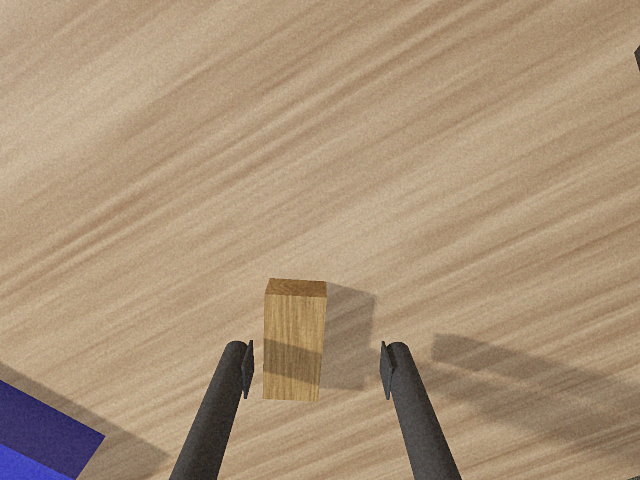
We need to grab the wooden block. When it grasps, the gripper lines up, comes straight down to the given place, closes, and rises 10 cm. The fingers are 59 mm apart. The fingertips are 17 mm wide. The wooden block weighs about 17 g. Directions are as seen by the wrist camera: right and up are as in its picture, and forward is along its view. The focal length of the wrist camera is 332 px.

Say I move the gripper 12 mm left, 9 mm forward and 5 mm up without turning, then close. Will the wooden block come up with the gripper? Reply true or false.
true

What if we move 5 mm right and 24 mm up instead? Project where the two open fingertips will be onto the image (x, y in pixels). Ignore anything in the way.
(265, 304) and (391, 305)
